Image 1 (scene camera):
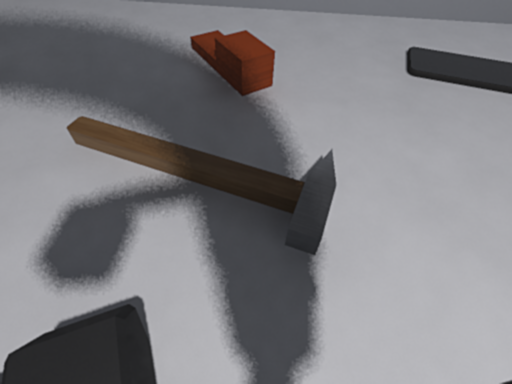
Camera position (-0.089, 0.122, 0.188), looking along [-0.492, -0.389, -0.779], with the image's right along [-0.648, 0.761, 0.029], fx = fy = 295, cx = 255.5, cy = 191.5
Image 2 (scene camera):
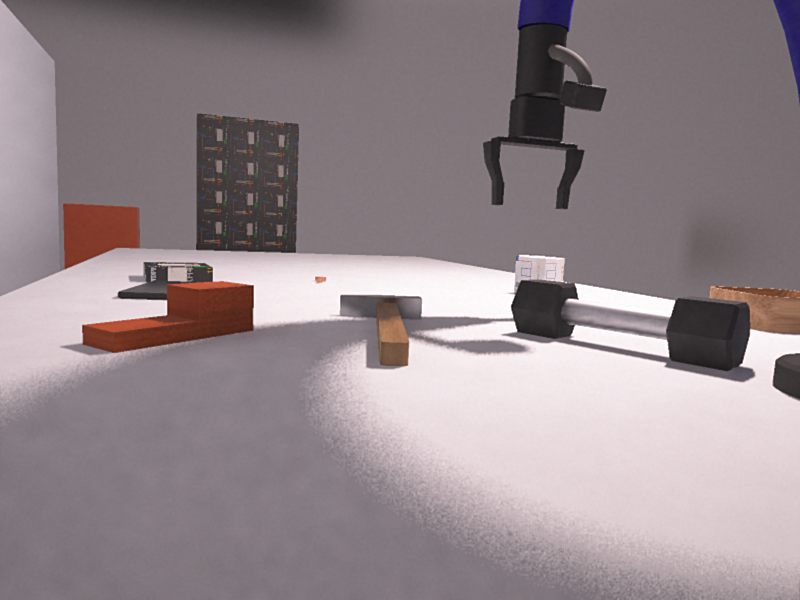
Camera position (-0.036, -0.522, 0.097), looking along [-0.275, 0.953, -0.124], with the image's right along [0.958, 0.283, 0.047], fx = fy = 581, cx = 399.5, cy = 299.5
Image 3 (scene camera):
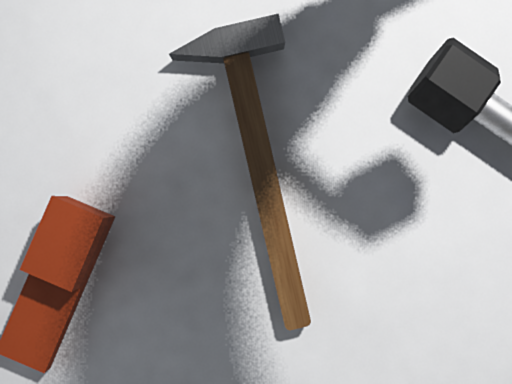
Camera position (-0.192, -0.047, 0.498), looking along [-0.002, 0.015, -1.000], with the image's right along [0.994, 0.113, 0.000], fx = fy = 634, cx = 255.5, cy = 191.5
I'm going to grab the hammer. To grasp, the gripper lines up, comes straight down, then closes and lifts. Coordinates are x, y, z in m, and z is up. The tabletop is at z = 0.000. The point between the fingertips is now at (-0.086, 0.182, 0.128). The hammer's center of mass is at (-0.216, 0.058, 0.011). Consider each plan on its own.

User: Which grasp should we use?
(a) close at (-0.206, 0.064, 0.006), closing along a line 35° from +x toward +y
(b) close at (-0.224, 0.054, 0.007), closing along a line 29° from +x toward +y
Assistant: (a)
